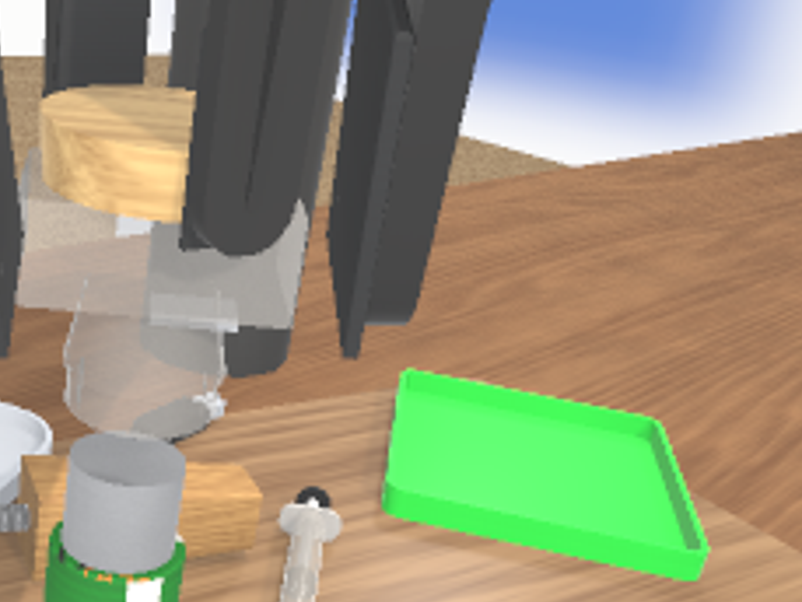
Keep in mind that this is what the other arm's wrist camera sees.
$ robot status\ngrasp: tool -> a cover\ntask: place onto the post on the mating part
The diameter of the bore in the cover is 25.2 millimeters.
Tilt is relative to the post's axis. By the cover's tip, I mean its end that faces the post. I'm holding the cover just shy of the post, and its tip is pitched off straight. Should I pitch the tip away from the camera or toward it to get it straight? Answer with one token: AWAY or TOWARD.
TOWARD
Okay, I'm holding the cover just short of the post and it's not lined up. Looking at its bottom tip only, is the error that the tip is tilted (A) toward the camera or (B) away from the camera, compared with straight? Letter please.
B
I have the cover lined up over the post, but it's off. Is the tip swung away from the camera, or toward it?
Away from the camera.
